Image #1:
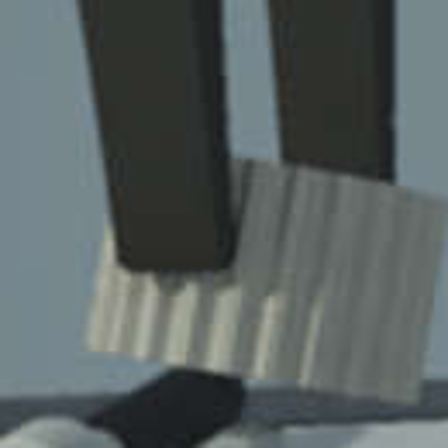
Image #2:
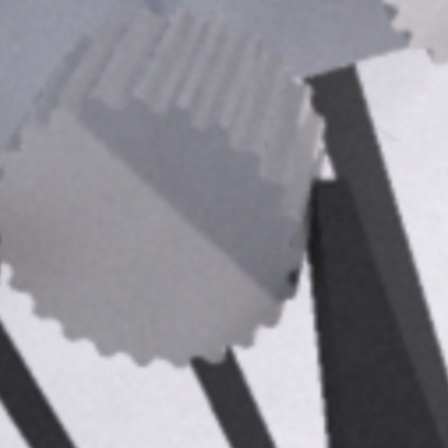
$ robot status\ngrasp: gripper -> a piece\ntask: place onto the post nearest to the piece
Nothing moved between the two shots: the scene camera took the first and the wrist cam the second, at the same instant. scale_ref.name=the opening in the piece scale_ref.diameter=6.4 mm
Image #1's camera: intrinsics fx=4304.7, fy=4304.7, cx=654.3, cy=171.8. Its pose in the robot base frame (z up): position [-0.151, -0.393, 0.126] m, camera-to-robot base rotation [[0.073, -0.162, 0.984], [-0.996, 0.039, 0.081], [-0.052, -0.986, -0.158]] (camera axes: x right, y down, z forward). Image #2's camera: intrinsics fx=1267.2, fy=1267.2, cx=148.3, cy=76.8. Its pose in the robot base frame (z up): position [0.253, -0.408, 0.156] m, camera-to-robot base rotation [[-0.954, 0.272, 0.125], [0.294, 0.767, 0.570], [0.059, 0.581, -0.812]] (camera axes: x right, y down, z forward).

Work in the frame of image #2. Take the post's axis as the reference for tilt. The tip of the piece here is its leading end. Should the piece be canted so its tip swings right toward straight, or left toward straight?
Left

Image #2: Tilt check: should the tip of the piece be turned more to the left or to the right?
left

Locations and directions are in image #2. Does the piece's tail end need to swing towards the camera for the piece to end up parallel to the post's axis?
No

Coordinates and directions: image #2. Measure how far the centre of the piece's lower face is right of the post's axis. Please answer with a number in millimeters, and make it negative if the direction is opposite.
0

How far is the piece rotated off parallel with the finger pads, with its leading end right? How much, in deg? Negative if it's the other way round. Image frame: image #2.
12
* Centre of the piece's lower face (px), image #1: [251, 377]
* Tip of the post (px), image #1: [254, 430]
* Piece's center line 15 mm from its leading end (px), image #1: [277, 231]
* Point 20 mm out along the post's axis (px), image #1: [241, 236]
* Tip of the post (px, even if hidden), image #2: [178, 110]
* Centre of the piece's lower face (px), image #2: [181, 138]
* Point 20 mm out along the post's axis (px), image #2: [193, 222]
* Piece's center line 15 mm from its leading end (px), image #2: [152, 208]
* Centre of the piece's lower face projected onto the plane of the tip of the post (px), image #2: [178, 110]
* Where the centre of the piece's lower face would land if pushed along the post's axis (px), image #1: [255, 430]

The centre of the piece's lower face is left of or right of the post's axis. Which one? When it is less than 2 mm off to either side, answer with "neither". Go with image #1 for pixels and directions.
neither

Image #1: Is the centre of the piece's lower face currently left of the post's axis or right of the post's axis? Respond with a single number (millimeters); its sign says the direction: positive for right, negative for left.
0
